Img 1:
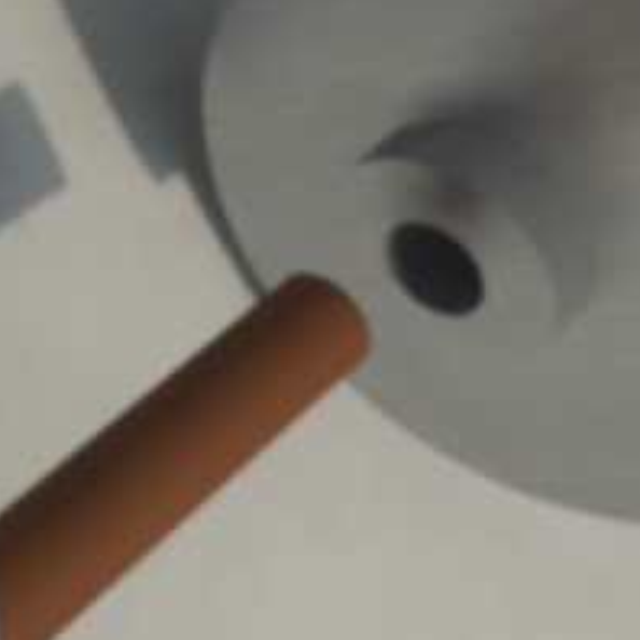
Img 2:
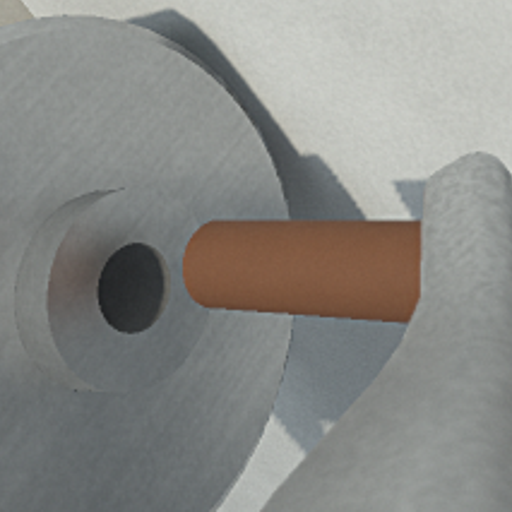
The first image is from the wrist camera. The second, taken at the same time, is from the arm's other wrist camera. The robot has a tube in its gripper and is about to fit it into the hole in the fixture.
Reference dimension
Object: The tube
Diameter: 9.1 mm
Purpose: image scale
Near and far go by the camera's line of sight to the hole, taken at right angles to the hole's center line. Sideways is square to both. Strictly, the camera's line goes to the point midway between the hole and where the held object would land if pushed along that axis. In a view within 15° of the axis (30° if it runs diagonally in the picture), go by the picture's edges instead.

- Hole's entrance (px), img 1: (432, 269)
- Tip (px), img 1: (323, 319)
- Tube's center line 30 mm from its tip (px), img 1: (83, 525)
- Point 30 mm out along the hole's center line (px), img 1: (212, 482)
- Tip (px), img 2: (216, 263)
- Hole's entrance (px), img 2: (135, 287)
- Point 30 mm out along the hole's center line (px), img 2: (317, 284)
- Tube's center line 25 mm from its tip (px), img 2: (383, 269)
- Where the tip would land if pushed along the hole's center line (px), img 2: (166, 265)
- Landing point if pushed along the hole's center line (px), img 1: (385, 260)

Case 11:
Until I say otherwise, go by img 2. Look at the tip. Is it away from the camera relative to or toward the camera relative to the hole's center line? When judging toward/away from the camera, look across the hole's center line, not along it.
Away

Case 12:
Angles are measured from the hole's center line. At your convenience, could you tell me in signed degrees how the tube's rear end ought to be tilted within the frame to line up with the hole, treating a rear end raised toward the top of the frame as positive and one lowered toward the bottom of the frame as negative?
+2.5°
